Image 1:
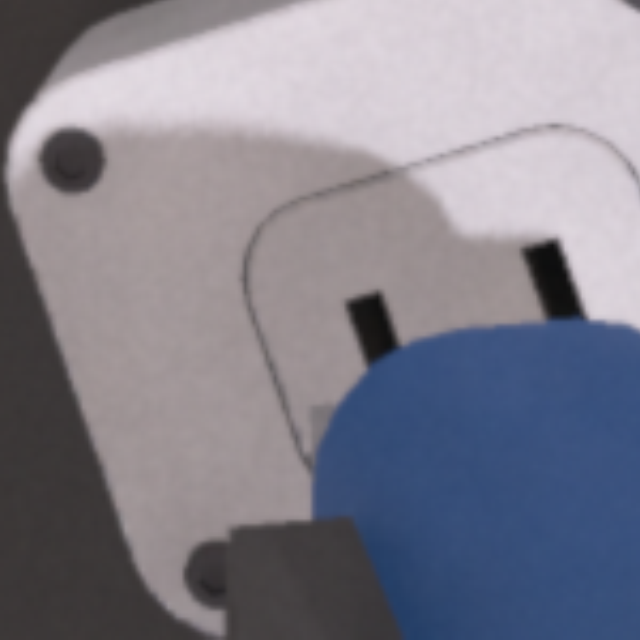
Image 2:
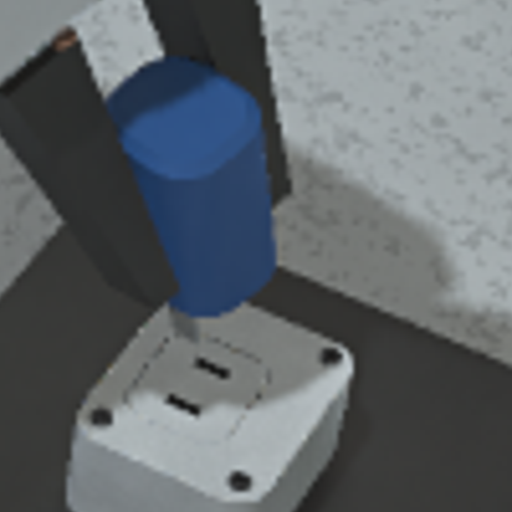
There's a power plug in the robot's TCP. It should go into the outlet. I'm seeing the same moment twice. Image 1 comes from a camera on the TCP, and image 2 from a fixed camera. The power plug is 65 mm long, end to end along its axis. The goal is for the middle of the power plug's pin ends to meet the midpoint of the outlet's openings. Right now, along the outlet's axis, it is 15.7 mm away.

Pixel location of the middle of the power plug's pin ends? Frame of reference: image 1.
[420, 443]

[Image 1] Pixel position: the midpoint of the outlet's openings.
[468, 321]

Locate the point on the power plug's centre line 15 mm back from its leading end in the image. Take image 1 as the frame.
[499, 538]

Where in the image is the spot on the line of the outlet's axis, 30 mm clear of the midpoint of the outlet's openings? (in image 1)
[480, 479]

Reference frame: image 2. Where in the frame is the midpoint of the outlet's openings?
[197, 386]

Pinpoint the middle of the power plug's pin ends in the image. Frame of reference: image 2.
[209, 315]

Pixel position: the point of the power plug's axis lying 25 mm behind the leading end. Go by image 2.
[197, 240]

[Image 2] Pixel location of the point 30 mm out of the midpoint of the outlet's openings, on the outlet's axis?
[218, 278]

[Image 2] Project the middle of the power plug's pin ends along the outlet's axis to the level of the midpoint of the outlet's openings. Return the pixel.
[198, 371]

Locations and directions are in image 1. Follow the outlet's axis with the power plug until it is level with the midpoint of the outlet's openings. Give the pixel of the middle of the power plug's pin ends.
[419, 364]

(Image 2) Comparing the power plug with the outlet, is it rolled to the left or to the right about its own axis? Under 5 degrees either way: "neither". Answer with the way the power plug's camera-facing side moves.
left

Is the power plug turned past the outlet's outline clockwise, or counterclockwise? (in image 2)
clockwise

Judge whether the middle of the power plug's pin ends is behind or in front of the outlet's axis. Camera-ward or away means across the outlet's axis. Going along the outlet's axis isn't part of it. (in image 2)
behind

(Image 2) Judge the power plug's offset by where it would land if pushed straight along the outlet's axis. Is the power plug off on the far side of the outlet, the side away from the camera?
Yes

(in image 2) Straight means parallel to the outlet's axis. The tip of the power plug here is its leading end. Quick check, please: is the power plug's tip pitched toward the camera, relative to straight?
No

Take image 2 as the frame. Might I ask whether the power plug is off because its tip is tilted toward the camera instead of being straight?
No

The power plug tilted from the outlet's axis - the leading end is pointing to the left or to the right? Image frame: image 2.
right

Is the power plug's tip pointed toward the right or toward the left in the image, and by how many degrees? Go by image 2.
Toward the right, 11°

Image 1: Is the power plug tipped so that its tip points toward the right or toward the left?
Its tip points toward the left.

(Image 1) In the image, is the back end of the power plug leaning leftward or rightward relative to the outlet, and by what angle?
Rightward, 17°

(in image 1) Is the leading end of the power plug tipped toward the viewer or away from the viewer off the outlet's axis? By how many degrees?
1 degree toward
